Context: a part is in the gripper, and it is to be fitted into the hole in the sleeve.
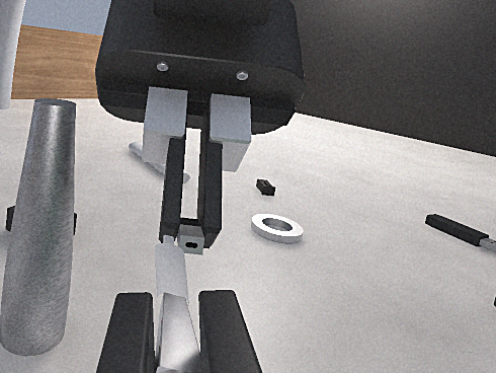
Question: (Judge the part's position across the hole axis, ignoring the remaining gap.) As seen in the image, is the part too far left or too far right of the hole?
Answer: Too far left
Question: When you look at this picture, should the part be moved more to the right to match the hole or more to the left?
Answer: right
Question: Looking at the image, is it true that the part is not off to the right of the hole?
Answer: Yes
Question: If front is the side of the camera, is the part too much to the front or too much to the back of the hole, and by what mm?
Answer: Too much to the front, 3.7 mm.
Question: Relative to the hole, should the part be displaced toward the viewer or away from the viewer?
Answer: Away from the viewer
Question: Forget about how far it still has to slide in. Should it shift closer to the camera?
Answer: No
